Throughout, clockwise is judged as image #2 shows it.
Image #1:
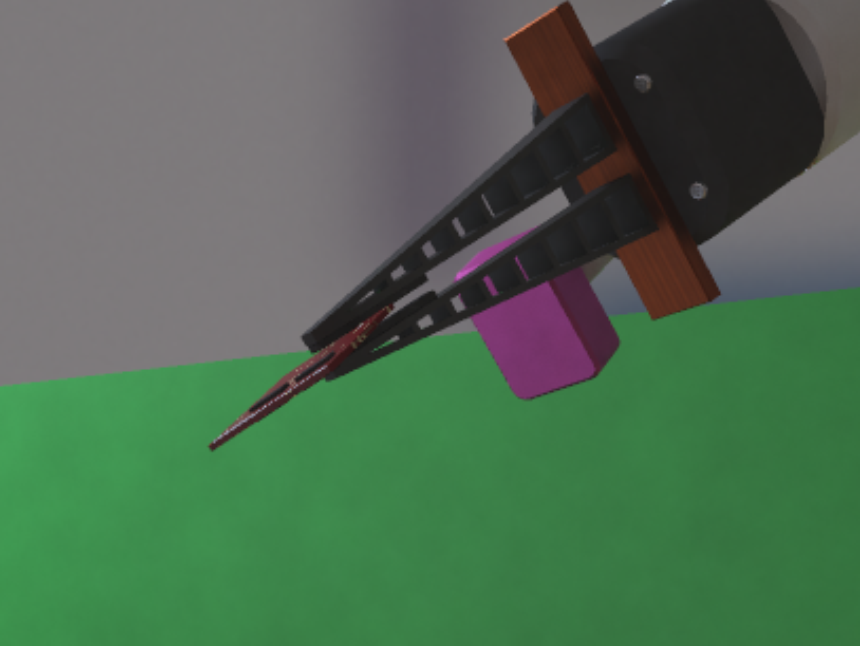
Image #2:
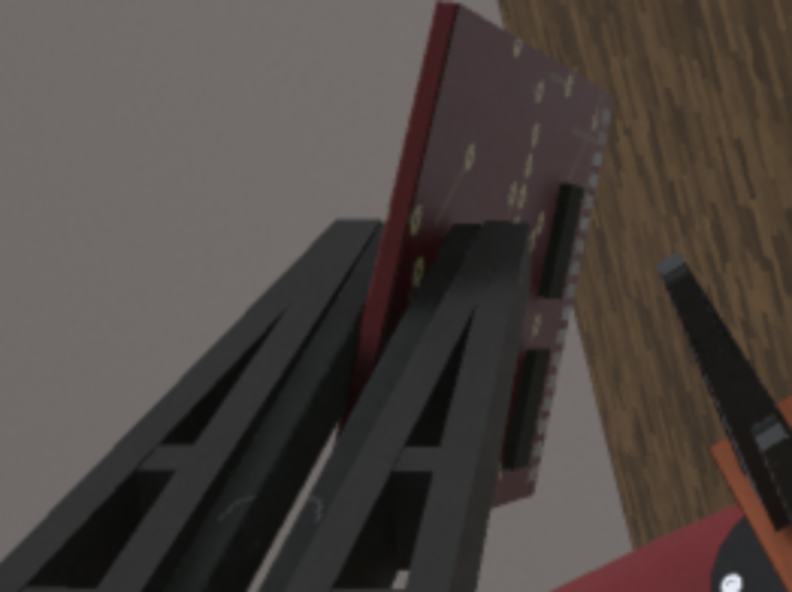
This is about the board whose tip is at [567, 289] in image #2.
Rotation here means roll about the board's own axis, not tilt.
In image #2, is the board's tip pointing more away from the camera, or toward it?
Away

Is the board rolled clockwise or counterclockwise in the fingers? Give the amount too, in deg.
Clockwise, 6 degrees

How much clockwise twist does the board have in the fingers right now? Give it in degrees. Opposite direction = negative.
+6
